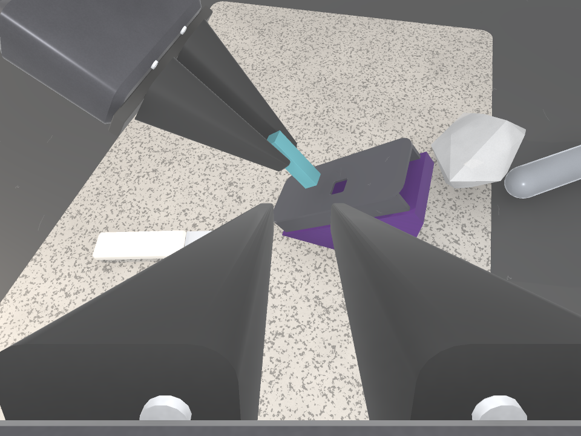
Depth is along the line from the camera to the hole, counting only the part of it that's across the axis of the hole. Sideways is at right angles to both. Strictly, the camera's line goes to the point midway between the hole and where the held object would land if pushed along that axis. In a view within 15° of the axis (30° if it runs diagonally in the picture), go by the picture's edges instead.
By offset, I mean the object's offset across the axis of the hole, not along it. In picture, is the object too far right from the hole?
No

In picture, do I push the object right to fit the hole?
Yes

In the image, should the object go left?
No

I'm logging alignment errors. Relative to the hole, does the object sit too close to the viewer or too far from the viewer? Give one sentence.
It sits too far from the viewer.
